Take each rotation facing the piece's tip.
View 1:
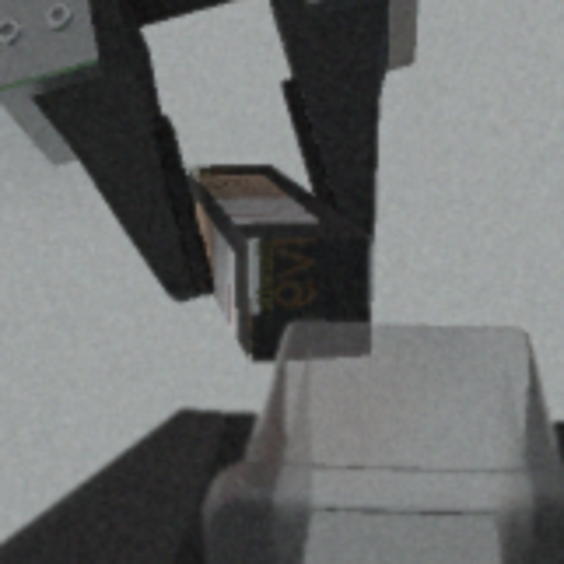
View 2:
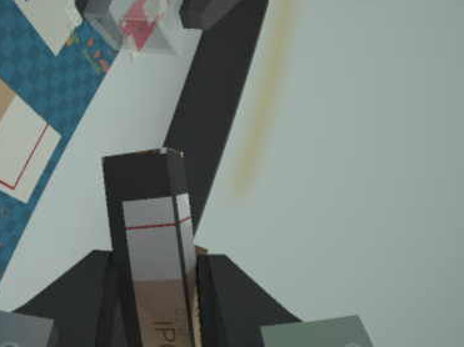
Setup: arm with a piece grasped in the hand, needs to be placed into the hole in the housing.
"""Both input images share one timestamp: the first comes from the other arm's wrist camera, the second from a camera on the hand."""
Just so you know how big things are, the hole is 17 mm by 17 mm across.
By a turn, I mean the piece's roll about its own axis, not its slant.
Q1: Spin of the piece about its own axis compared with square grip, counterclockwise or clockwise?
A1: clockwise

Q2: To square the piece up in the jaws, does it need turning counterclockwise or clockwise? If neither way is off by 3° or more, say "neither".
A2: counterclockwise
